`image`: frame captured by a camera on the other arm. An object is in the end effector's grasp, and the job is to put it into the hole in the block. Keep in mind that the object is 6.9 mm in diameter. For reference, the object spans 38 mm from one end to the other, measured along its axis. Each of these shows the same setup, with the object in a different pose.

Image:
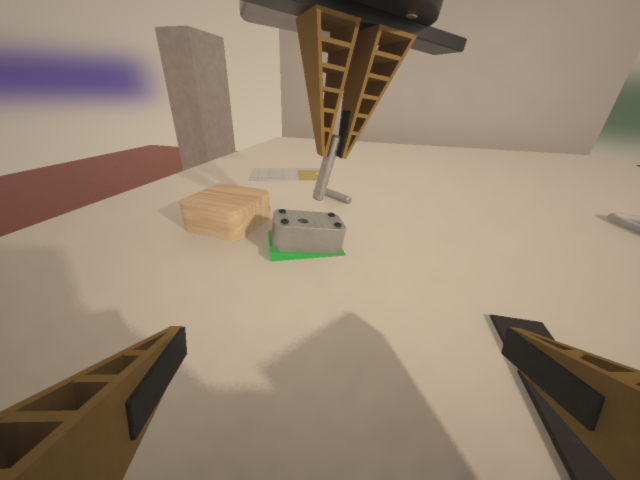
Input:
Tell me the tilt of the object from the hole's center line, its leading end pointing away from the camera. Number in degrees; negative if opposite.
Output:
-2
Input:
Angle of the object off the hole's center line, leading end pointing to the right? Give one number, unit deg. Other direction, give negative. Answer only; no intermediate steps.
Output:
-6
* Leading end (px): (317, 199)
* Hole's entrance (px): (303, 220)

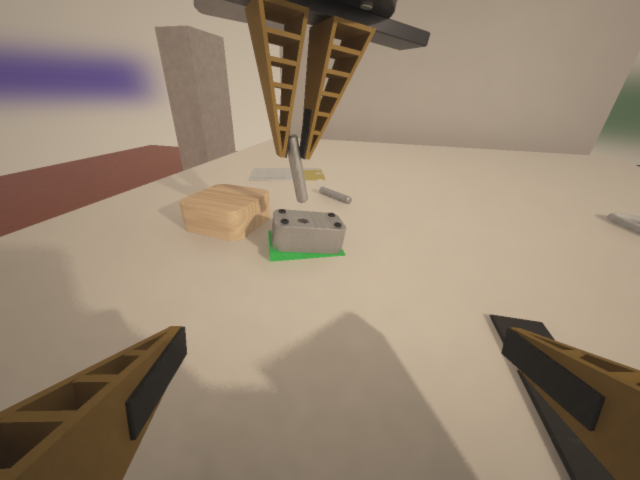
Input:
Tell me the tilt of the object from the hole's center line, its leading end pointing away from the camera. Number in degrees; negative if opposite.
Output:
7
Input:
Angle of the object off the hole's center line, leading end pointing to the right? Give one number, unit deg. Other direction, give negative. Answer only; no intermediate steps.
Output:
17
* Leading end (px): (302, 201)
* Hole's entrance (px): (303, 220)

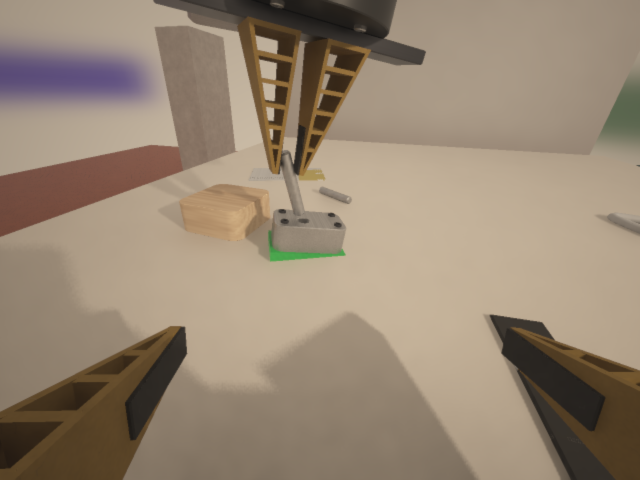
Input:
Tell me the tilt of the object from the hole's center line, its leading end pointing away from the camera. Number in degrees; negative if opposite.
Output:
10
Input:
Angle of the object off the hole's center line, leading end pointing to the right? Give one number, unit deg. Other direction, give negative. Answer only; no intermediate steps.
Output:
20
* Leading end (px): (299, 213)
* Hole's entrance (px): (303, 220)

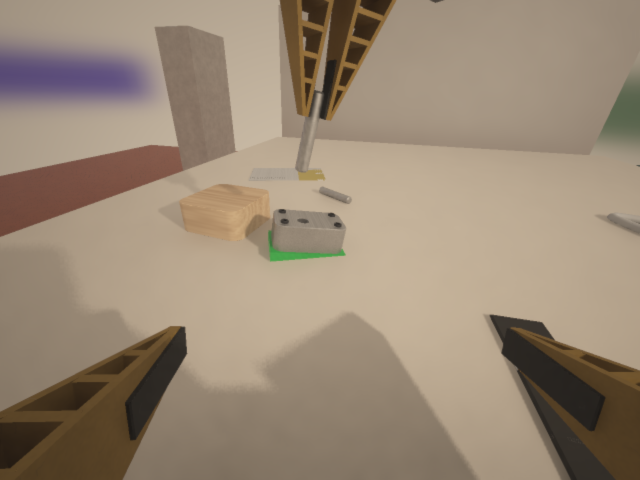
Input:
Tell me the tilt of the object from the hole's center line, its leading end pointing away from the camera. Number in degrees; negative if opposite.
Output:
0
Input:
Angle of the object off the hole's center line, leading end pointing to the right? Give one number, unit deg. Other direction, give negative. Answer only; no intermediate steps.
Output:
-4
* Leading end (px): (301, 171)
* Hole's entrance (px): (303, 220)
